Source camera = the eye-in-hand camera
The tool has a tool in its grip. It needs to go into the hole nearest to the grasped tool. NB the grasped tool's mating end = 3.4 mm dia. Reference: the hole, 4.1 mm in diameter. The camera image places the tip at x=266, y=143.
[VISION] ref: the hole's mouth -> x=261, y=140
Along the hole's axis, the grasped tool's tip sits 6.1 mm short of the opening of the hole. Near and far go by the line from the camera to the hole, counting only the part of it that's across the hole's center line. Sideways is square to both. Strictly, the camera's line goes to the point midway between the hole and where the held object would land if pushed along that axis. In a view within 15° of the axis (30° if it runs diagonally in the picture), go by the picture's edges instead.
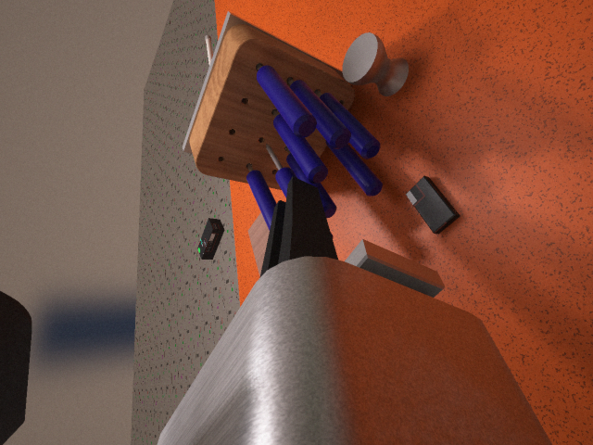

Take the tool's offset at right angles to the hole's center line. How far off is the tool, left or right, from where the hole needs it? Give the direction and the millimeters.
1.8 mm right

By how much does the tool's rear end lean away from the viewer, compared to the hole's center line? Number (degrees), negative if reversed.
-3

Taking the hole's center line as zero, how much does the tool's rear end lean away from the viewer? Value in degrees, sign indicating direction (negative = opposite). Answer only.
-3

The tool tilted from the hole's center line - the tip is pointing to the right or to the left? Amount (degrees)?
0°

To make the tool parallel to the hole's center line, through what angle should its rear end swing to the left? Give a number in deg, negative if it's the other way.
0

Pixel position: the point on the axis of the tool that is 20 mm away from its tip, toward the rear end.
x=274, y=158

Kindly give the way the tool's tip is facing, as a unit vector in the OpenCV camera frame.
[-0.35, -0.66, 0.67]

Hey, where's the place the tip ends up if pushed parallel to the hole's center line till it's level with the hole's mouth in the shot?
x=263, y=139

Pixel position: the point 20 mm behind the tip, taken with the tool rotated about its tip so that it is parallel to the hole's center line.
x=275, y=159
